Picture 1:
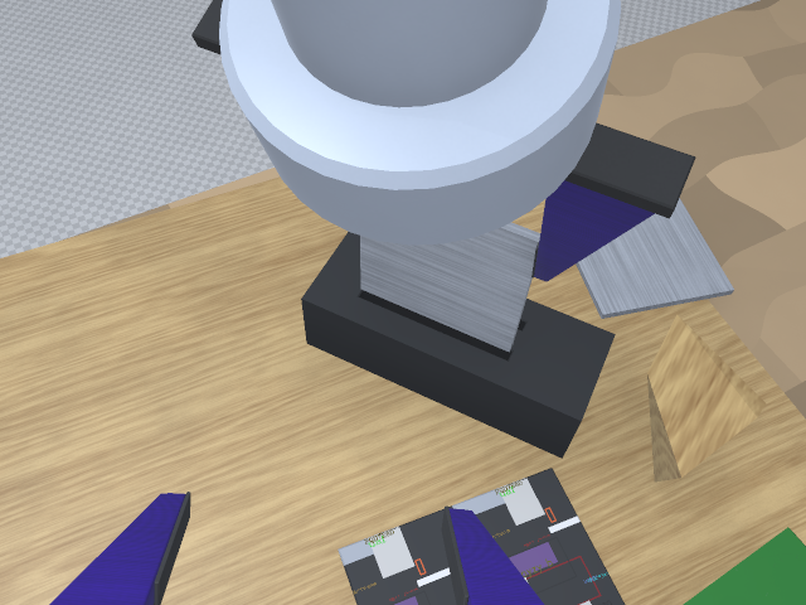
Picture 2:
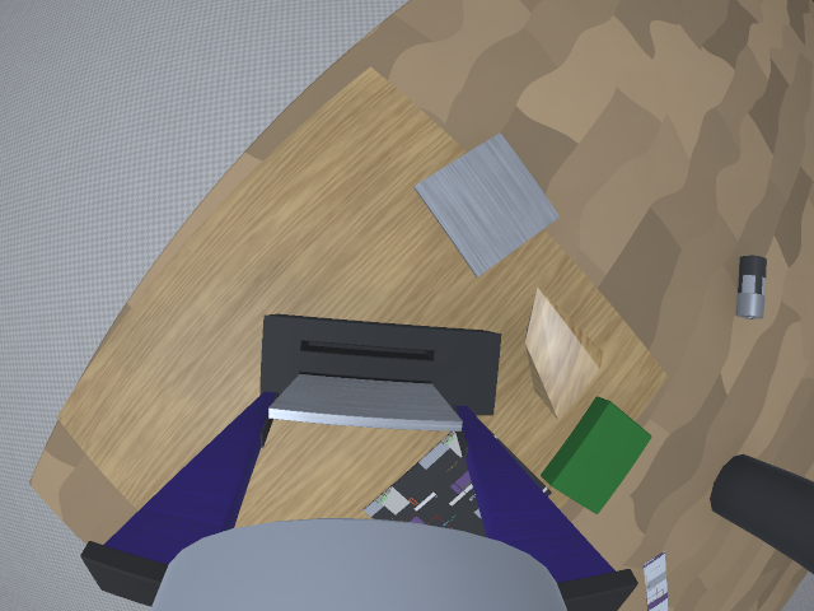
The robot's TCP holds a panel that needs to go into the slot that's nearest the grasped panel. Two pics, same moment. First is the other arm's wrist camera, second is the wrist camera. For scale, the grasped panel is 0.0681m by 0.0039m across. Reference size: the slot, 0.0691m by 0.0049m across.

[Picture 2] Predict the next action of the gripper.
It's lined up and straight, so guide it straight in.
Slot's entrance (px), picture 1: (434, 323)
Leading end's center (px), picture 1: (435, 316)
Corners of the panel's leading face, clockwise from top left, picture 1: (365, 282), (512, 345), (509, 352), (360, 289)
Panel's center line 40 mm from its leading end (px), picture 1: (442, 257)
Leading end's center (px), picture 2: (365, 383)
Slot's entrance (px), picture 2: (365, 382)
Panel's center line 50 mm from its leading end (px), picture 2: (365, 407)
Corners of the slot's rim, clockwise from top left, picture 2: (299, 372), (431, 382), (430, 391), (299, 381)
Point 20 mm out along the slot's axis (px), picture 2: (365, 390)
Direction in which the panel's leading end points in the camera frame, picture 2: [-0.10, 0.02, 0.99]
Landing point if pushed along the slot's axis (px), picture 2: (365, 381)
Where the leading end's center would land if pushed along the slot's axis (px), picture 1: (434, 322)
